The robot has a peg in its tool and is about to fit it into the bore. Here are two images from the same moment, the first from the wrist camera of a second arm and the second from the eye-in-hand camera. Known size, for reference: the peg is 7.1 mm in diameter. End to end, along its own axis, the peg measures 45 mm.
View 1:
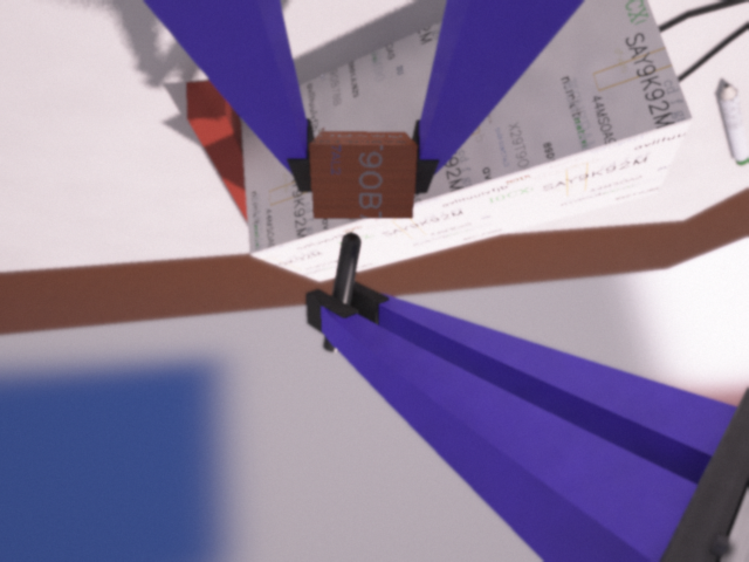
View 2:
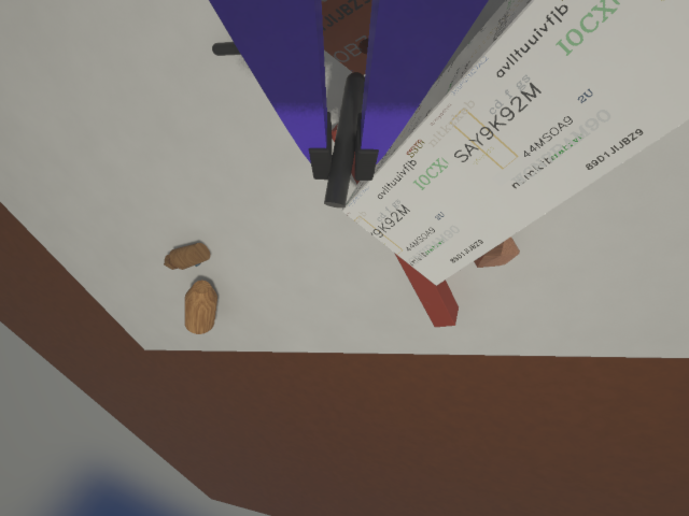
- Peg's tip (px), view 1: (353, 232)
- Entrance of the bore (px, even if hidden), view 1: (362, 198)
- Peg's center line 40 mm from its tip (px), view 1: (334, 336)
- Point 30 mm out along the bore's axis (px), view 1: (362, 282)
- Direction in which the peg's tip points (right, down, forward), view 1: [0.19, -0.90, -0.39]
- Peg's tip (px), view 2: (357, 73)
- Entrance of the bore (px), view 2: (370, 46)
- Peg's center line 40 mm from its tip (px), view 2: (337, 190)
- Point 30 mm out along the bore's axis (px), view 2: (369, 128)
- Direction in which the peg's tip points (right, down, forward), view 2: [0.17, -0.98, 0.08]
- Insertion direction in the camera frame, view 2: [0.02, -0.98, 0.19]
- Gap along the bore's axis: 11 mm
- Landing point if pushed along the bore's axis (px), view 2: (358, 45)
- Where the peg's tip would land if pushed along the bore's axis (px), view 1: (353, 201)

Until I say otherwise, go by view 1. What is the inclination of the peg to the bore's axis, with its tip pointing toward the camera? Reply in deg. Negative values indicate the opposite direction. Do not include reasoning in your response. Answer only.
-1

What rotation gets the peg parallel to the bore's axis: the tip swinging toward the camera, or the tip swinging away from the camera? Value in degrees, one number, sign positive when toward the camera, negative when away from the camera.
1

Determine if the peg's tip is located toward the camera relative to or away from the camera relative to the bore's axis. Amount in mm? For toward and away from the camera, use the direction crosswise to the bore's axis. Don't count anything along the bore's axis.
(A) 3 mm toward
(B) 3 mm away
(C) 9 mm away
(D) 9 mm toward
A

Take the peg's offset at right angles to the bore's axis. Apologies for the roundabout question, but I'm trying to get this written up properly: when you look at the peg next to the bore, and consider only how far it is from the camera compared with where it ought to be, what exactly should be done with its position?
Move it farther from the camera

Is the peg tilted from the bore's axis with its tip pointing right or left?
Right

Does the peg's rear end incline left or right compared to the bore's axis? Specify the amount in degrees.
Left, 11°
